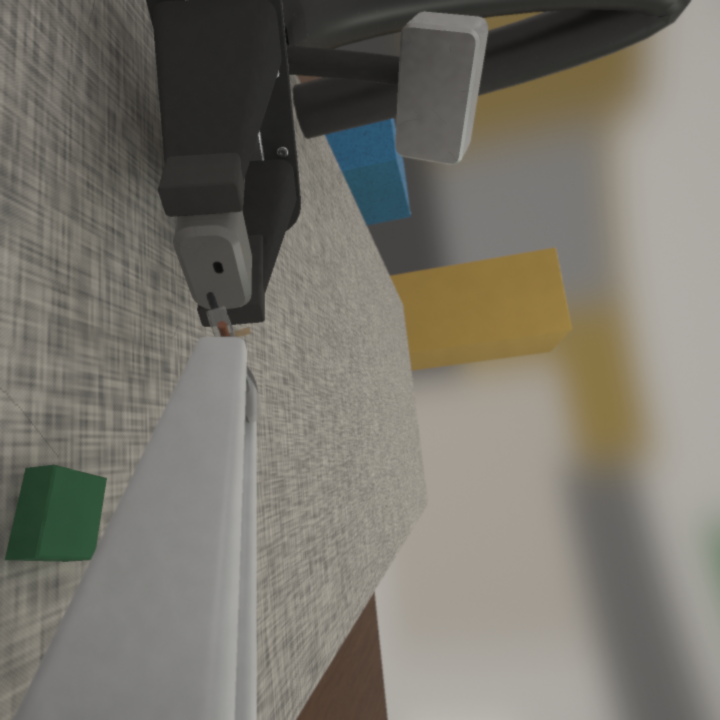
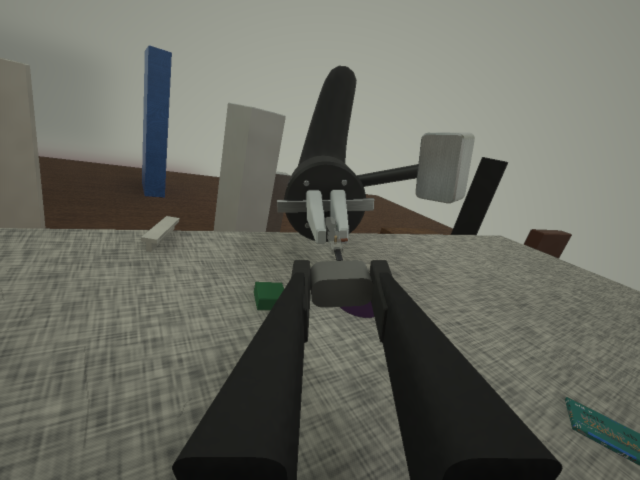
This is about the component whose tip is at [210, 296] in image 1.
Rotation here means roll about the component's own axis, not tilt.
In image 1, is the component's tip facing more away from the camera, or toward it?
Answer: Away
